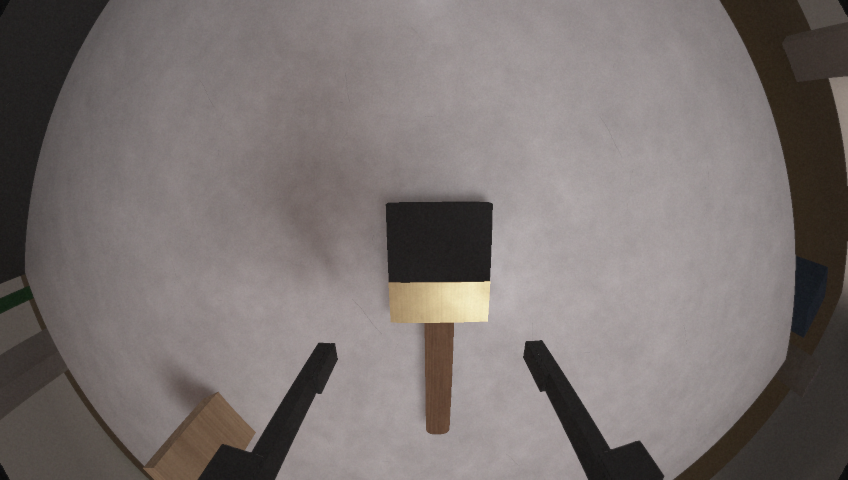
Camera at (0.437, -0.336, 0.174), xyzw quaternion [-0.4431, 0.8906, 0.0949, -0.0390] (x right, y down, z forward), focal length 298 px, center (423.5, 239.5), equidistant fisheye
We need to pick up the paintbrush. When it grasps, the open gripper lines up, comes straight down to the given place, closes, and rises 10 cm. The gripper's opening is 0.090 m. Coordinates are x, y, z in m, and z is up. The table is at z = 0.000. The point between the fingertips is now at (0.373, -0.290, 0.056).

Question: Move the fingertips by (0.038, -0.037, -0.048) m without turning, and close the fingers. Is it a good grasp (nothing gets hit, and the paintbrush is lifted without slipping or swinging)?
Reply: Yes.

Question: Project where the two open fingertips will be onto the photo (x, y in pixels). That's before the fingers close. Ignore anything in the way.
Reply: (363, 226) and (518, 224)
